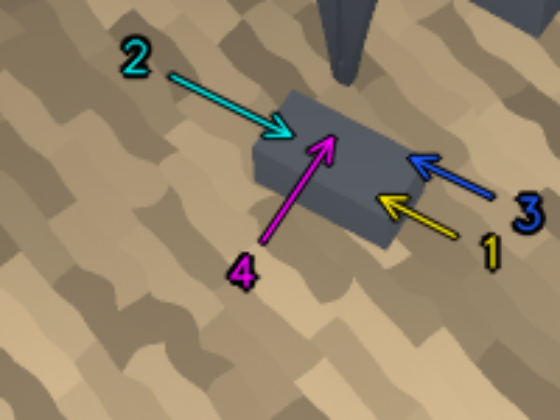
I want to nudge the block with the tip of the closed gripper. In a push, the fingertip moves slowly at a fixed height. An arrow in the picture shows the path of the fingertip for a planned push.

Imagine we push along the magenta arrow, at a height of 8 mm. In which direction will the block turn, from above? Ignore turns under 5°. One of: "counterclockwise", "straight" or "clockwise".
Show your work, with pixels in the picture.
The push goes from (262, 241) to (331, 138).
In the picture, it goes mostly up.
The center of mass is at (339, 169). Projected to the push's height, it's at (339, 175).
The push's line passes left of the center of mass.
Pushing up, left of the center of mass, turns it clockwise.
Answer: clockwise
